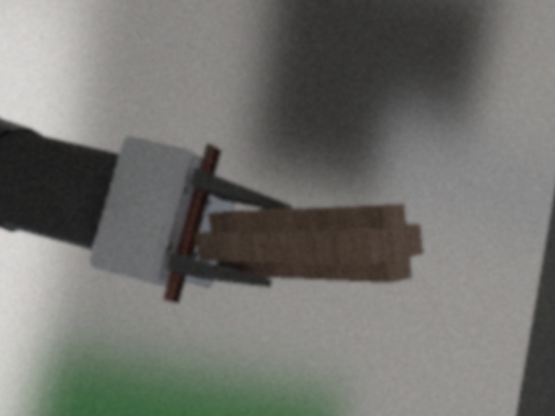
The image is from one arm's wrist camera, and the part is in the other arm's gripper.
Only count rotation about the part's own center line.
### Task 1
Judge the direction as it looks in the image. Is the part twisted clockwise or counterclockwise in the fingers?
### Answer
Counterclockwise
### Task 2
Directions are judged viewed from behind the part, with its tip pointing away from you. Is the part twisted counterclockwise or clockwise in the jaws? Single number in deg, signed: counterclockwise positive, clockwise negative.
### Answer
-24
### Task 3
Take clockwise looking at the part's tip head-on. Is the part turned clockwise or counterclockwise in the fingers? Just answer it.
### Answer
Counterclockwise
